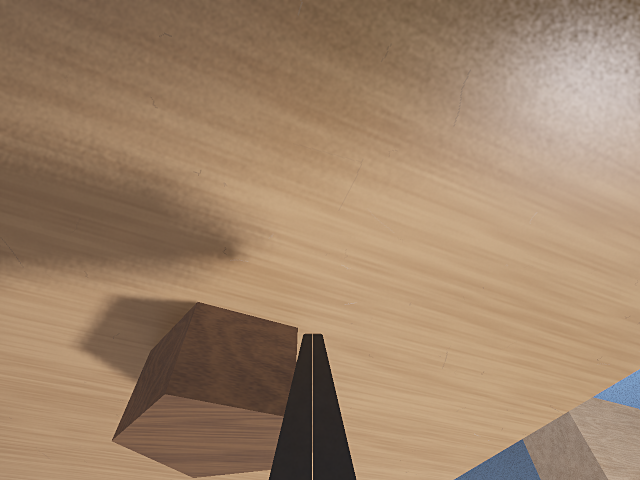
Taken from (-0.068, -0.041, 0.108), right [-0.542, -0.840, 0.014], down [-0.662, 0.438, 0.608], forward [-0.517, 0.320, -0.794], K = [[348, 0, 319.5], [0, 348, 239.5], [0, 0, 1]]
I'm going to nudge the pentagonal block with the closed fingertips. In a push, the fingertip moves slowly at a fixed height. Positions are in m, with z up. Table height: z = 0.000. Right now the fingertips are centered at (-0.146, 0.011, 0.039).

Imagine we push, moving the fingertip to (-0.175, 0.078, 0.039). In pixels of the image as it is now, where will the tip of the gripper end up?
(220, 429)

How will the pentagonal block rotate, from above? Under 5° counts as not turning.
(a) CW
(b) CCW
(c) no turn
c

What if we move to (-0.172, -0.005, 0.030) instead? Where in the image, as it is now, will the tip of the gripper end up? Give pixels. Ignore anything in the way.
(389, 341)

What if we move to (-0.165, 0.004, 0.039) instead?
(361, 360)
